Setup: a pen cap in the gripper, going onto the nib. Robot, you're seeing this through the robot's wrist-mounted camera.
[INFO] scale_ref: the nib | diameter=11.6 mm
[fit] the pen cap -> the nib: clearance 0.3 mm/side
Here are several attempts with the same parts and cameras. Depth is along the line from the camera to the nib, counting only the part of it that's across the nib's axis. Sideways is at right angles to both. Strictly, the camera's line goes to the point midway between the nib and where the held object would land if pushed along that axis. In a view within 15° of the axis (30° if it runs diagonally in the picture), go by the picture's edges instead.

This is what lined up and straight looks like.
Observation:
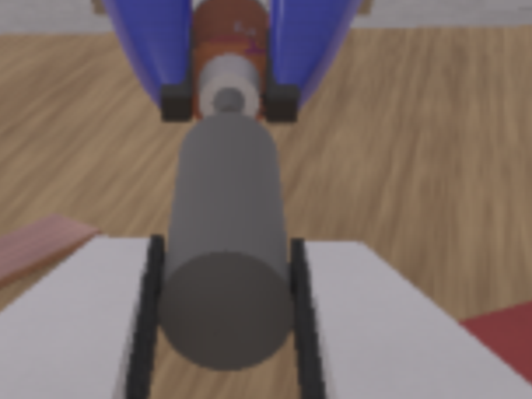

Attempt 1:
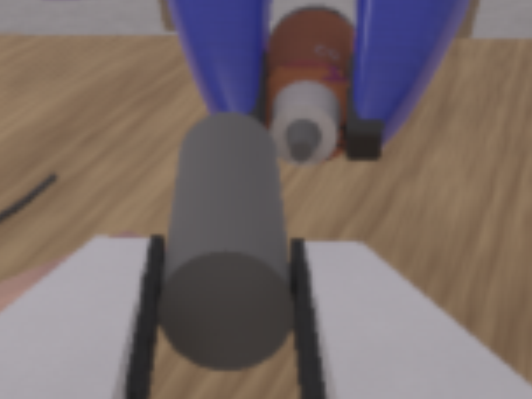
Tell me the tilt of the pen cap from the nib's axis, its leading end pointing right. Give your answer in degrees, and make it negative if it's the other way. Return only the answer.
-6
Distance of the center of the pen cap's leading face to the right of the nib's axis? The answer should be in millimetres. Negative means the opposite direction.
-11

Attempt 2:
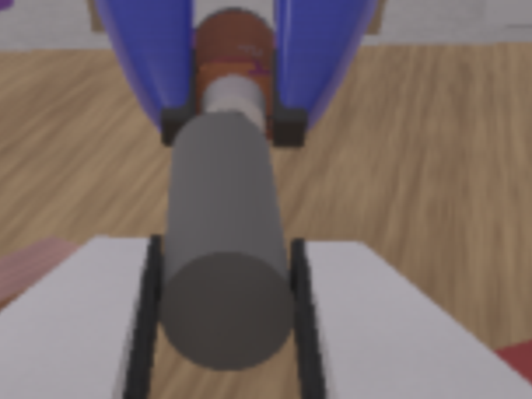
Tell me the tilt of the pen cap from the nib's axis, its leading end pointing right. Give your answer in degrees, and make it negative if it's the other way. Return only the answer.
-2
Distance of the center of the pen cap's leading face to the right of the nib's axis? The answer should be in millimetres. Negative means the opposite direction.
-2

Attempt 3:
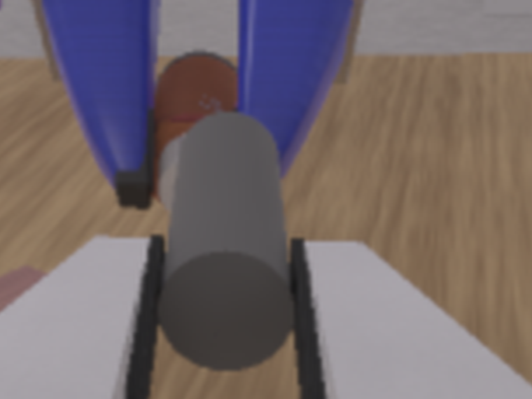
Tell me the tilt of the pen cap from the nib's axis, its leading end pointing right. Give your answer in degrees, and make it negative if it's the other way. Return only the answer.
0
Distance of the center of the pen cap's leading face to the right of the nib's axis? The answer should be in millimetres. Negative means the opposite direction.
6

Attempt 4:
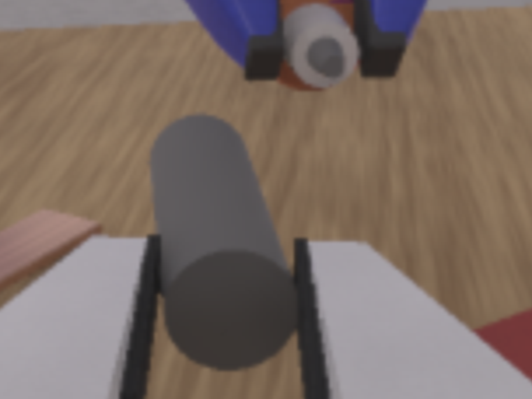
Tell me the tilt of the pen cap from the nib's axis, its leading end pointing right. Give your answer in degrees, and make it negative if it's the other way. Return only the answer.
0
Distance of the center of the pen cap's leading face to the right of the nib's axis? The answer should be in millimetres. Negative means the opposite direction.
-24

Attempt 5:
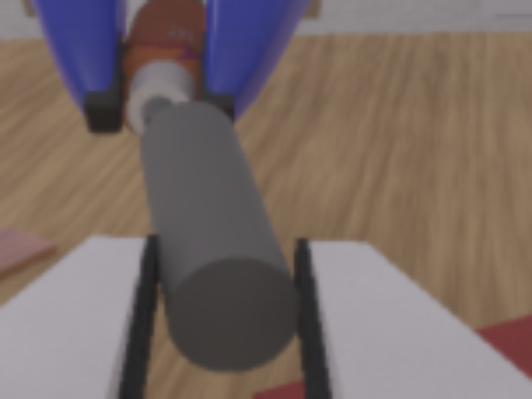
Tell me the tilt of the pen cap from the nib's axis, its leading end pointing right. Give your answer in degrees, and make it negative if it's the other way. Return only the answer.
-9
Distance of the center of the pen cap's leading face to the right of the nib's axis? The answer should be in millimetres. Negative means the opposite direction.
5

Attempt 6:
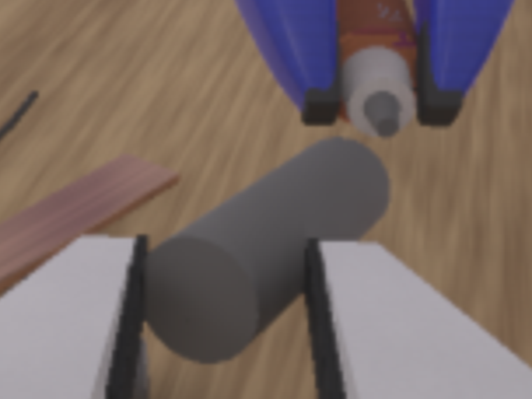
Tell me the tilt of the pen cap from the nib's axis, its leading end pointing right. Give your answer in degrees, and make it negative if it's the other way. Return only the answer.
21
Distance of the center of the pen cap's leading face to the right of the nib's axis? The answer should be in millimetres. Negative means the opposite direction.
-8

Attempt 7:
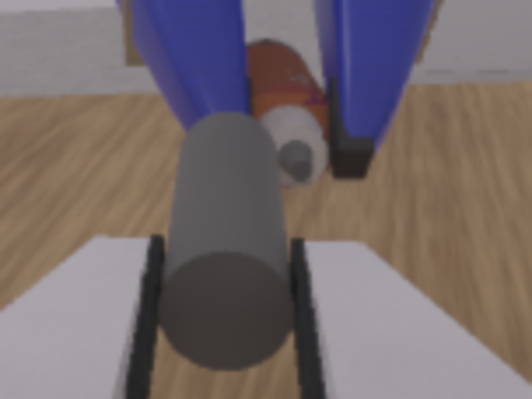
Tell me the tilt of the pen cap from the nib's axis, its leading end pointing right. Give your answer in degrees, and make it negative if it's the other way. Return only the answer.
5
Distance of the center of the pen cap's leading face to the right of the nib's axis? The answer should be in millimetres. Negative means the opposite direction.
-10
